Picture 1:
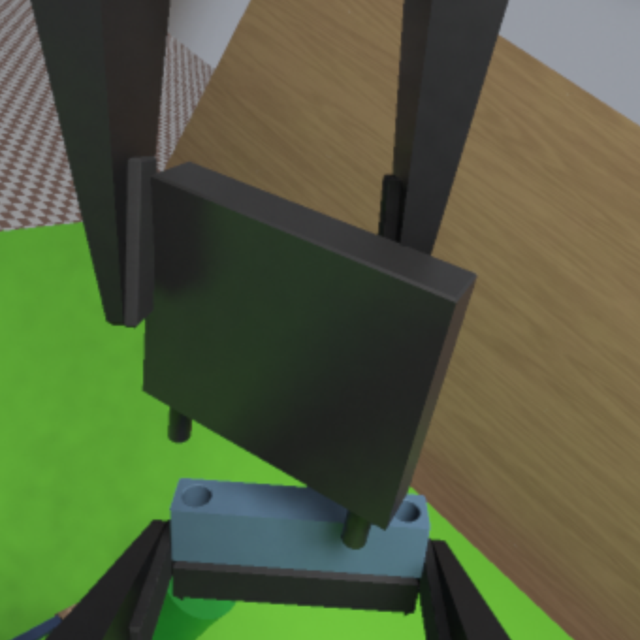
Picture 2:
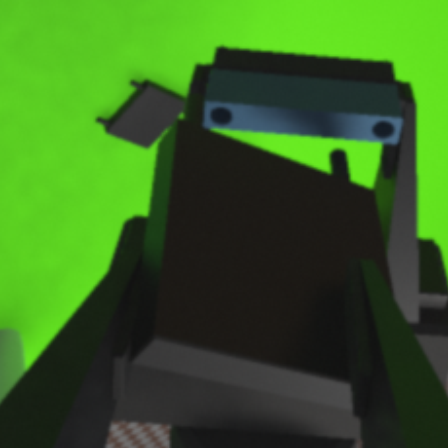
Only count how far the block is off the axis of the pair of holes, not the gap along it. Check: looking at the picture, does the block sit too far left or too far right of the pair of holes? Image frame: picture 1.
Too far left
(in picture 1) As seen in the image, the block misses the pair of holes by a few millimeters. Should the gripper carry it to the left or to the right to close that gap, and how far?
To the right, 7.7 mm
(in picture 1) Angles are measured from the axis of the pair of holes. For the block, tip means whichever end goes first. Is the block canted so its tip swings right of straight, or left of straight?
Left
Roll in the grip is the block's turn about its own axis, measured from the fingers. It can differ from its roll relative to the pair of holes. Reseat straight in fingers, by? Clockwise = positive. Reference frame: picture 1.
-28°
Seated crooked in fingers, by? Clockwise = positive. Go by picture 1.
+28°
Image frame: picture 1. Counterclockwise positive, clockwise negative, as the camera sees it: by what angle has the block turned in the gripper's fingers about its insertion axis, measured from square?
-28°
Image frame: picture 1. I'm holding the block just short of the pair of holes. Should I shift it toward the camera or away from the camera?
I should shift it toward the camera.
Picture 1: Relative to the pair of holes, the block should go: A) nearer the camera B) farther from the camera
A
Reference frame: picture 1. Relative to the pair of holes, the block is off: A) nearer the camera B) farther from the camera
B
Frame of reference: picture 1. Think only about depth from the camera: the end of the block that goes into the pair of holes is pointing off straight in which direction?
Away from the camera
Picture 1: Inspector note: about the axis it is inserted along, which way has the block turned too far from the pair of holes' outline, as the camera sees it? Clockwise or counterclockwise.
clockwise
